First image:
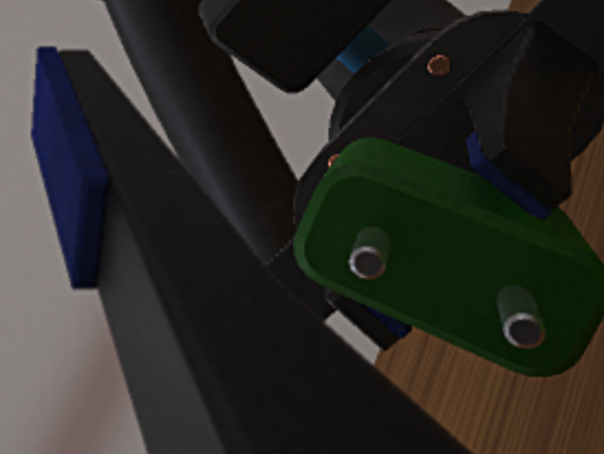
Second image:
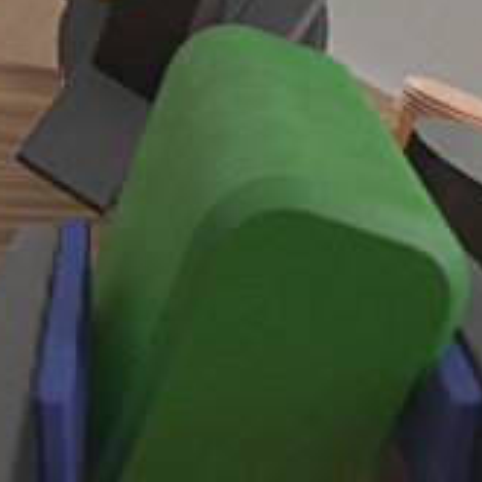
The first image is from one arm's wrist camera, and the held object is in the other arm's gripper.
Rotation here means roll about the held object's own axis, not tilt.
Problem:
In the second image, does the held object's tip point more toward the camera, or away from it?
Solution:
Away
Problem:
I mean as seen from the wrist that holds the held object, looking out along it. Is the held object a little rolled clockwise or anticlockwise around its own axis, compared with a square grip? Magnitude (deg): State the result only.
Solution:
Clockwise, 20°
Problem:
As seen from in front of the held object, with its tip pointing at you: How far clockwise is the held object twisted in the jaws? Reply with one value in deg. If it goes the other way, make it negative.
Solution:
-20
